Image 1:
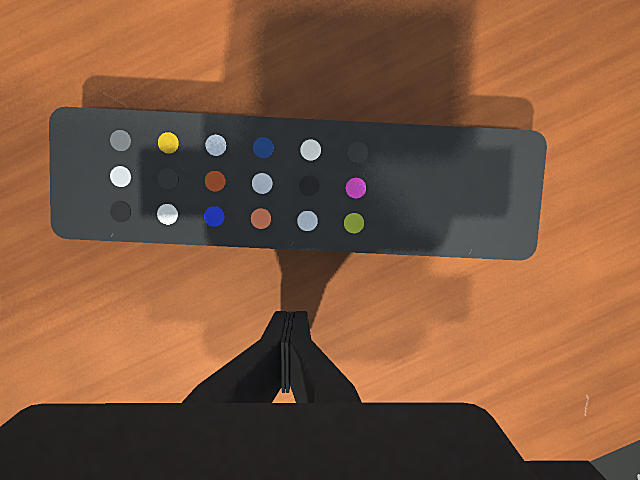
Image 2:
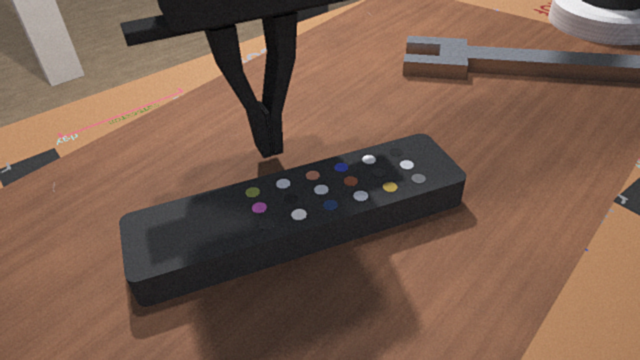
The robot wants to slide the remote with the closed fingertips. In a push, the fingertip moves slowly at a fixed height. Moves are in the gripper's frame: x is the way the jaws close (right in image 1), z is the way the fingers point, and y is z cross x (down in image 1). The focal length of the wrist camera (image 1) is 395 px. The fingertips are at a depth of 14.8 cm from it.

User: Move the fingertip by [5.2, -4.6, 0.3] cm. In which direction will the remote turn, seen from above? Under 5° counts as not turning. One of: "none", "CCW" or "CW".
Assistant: CCW

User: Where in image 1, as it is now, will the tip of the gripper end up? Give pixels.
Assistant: [432, 208]

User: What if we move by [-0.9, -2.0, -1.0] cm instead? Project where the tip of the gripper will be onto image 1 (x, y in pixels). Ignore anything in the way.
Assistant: [261, 288]

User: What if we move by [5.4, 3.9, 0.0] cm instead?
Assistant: [428, 426]
